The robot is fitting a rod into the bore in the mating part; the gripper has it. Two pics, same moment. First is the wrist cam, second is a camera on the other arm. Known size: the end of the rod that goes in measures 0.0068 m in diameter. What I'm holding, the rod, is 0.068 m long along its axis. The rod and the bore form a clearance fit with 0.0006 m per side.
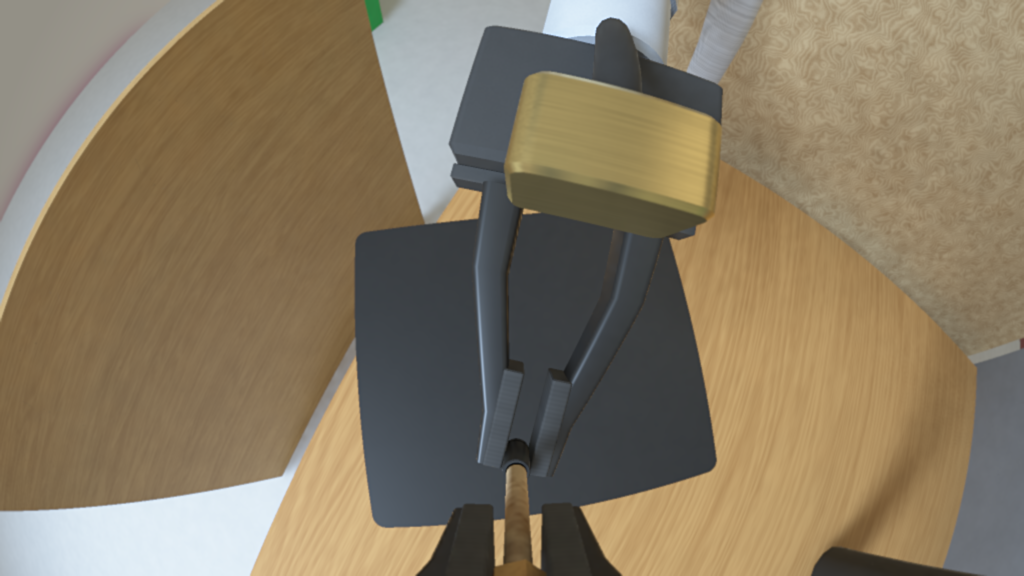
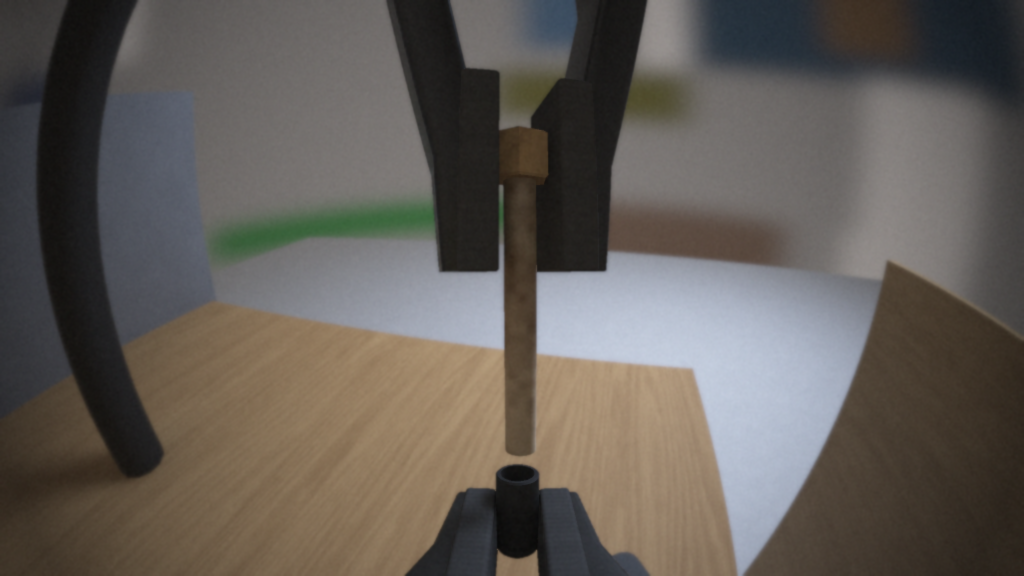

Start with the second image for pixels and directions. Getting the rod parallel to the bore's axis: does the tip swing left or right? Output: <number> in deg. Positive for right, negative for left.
0
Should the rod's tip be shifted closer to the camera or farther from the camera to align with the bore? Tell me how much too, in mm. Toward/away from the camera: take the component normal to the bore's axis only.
3.1 mm farther
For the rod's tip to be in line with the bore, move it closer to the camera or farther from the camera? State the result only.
Farther
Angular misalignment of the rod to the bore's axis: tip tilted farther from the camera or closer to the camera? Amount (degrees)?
1° farther
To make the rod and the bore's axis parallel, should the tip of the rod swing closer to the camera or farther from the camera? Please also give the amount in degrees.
1° closer
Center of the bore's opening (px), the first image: (516, 472)
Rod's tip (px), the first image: (516, 473)
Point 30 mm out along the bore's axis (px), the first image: (516, 513)
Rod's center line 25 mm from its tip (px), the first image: (517, 508)
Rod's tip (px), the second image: (520, 449)
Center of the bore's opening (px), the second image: (517, 473)
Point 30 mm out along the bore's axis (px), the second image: (517, 350)
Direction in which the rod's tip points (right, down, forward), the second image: [0.01, 1.00, 0.04]
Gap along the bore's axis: 7.9 mm
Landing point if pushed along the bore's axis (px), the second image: (520, 479)
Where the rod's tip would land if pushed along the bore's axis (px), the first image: (516, 464)
